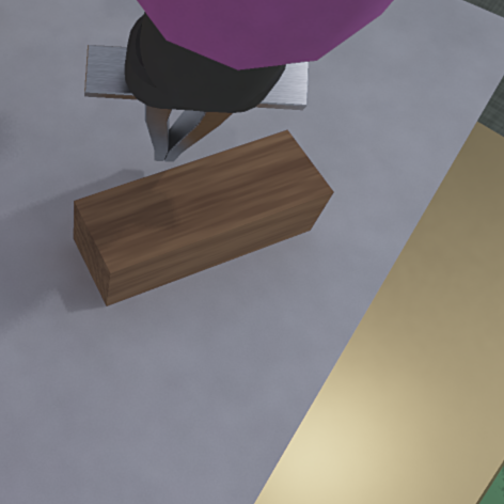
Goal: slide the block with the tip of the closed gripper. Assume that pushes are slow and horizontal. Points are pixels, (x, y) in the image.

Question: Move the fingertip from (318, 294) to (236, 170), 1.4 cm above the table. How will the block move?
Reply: It slides, and turns counterclockwise by about 40° (seen from above).
